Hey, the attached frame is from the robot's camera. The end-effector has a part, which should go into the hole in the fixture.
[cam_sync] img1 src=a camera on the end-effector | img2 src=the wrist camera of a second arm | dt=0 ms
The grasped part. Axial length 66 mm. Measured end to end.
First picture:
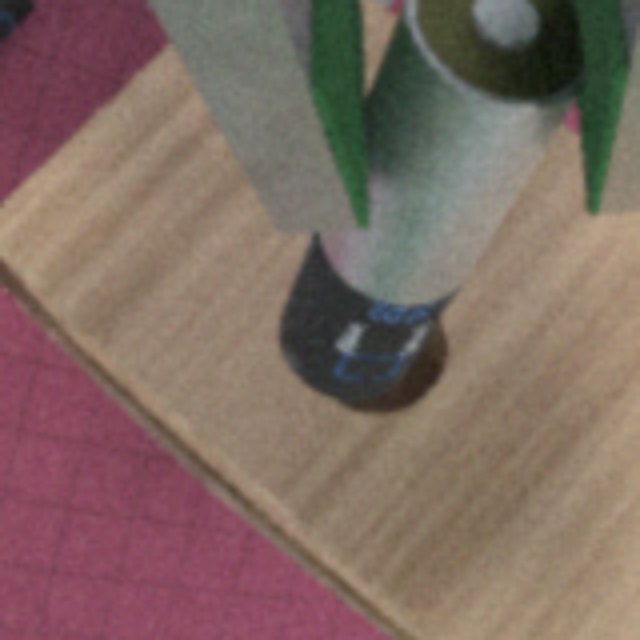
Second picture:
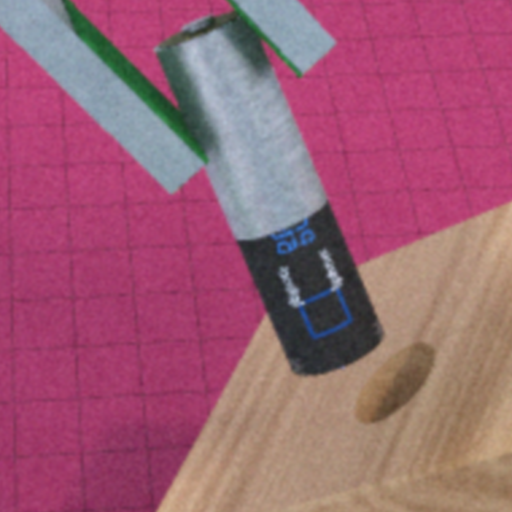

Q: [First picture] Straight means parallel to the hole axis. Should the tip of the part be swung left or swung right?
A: It should be swung right.
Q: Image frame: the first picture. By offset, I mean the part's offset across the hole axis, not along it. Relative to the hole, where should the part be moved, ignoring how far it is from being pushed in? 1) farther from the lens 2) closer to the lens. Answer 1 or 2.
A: 1
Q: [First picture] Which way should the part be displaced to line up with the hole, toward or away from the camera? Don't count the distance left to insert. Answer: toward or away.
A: away
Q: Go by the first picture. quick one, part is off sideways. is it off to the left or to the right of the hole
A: to the left
